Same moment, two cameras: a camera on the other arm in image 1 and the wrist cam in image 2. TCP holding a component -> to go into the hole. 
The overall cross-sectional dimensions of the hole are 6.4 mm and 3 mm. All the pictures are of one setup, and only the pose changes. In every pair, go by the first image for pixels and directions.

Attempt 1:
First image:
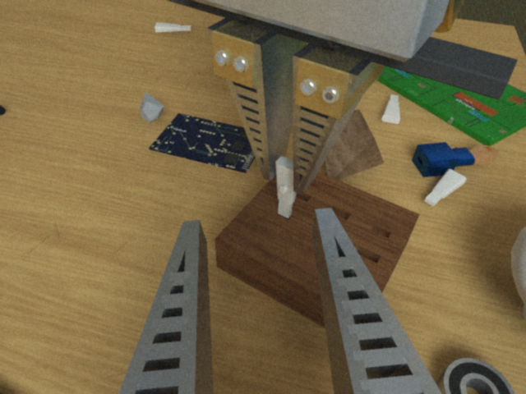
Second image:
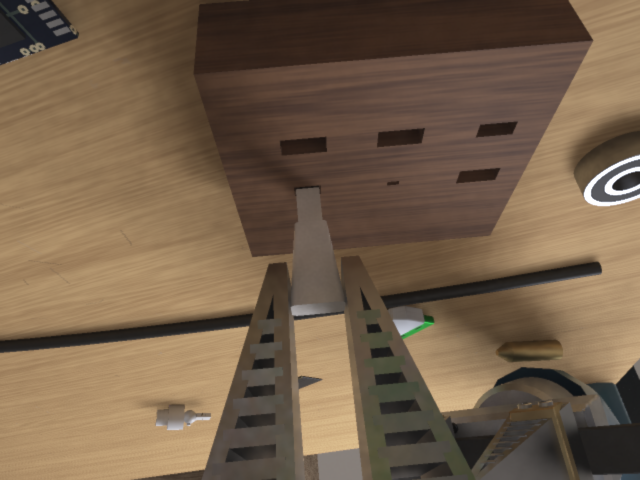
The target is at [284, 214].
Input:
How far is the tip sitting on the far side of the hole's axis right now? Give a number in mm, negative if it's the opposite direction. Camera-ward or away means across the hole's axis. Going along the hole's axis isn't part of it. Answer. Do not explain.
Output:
0.0
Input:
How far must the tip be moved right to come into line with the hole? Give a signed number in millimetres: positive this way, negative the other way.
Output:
0.0
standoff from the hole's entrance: 0.1 mm

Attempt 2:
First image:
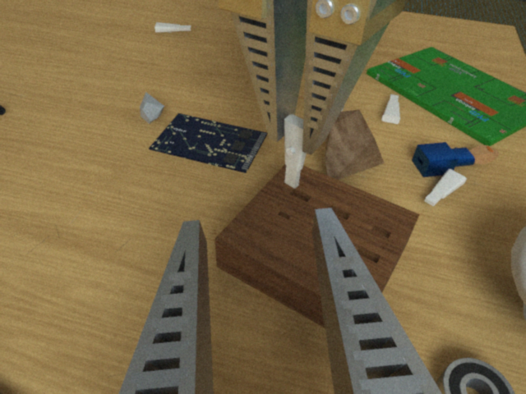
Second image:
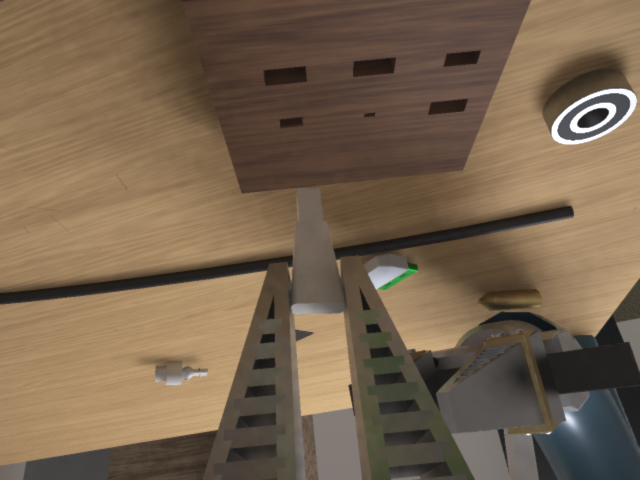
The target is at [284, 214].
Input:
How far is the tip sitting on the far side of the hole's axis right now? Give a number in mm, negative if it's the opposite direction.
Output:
-2.1
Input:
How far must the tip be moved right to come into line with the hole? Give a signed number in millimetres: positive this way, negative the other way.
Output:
-1.9
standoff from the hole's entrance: 23.4 mm

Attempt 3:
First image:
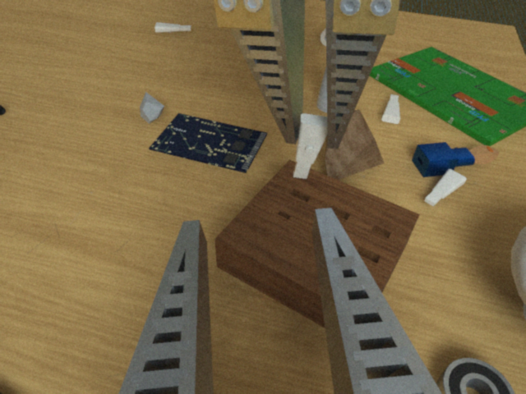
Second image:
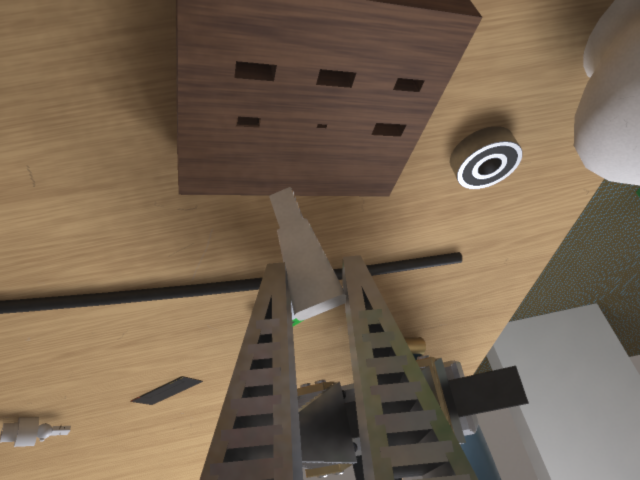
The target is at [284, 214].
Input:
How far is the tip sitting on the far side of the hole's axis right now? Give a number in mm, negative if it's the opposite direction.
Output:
-1.6
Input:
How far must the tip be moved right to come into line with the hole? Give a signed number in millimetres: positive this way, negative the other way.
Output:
-5.3
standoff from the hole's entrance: 28.8 mm

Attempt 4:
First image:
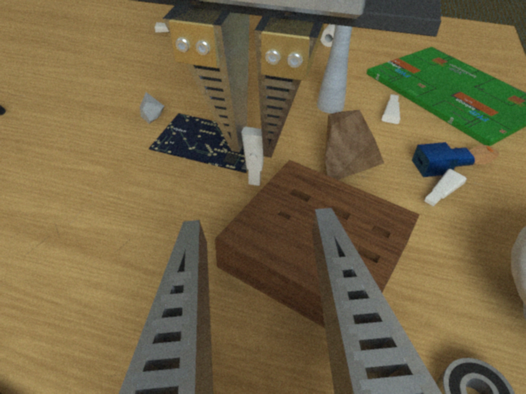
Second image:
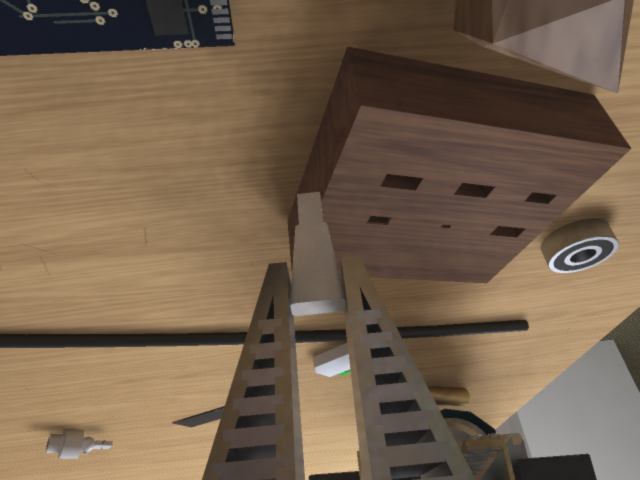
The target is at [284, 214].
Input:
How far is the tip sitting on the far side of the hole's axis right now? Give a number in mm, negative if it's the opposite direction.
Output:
20.3
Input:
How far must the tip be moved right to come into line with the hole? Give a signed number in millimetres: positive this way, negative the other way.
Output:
16.6
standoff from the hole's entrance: 1.6 mm

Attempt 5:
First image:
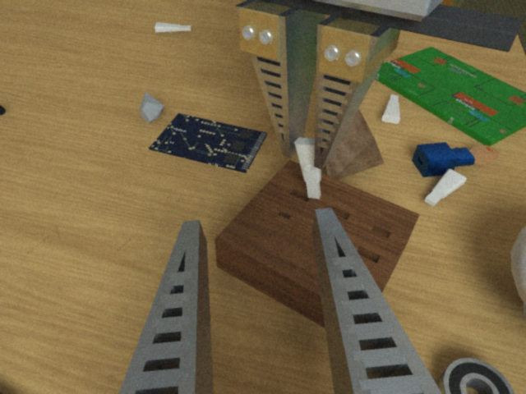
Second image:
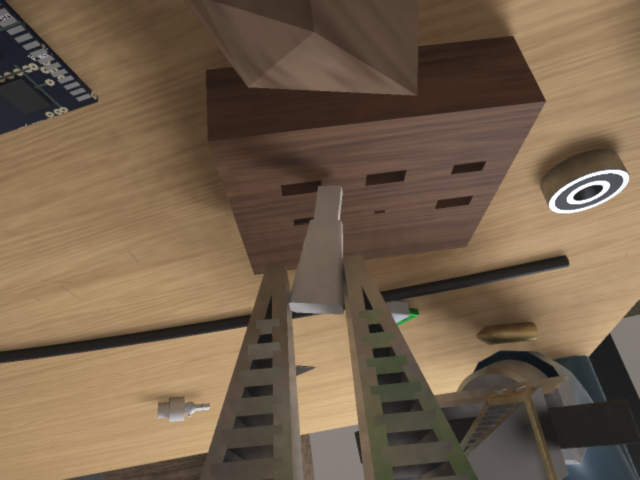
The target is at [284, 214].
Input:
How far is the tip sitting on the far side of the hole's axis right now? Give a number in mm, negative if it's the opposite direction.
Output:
13.9
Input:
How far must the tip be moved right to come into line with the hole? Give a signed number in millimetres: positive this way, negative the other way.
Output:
-14.2
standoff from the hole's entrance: 2.1 mm

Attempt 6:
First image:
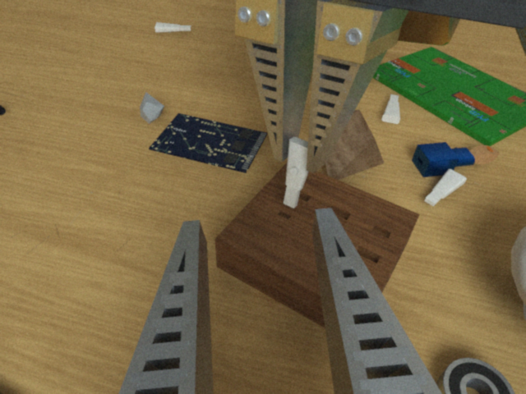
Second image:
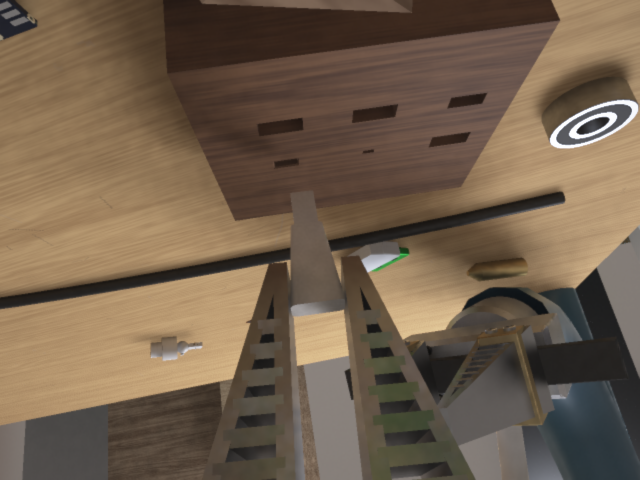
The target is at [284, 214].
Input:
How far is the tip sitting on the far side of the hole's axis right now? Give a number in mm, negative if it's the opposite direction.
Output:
-2.0
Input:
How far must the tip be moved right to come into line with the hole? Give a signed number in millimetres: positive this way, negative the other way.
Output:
-2.2
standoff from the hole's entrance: 9.6 mm
